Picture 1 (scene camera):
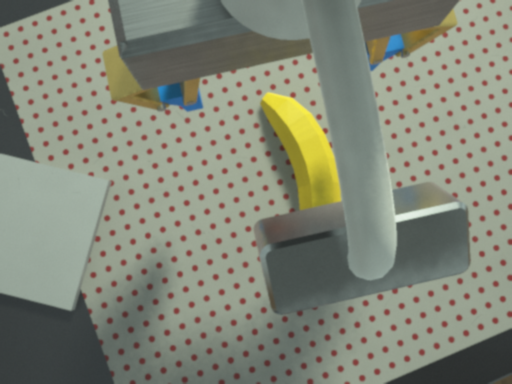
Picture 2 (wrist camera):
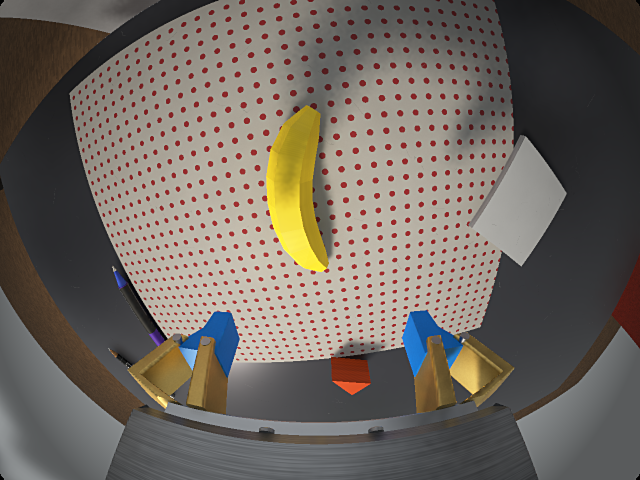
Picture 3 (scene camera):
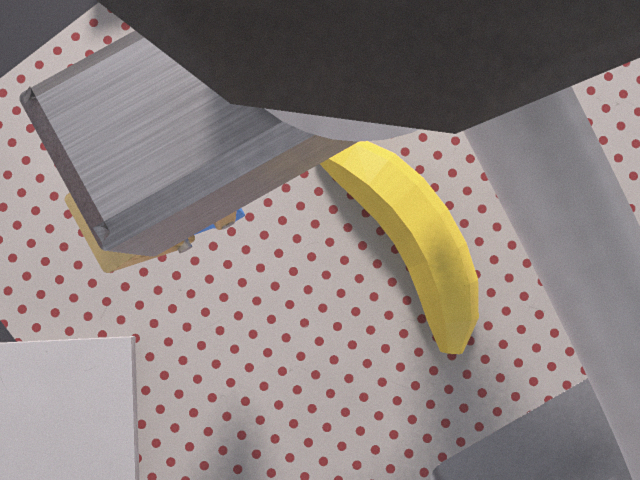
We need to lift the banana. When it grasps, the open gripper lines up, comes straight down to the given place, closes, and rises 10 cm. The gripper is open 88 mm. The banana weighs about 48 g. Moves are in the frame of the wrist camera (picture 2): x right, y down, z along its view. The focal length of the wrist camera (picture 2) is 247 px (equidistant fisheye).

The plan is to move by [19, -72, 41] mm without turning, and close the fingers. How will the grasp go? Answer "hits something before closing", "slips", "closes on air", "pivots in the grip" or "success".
hits something before closing

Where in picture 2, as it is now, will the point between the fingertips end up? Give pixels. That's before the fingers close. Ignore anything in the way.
[349, 198]

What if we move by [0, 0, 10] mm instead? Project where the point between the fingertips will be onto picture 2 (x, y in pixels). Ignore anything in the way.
[320, 323]

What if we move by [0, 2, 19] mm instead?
[320, 322]
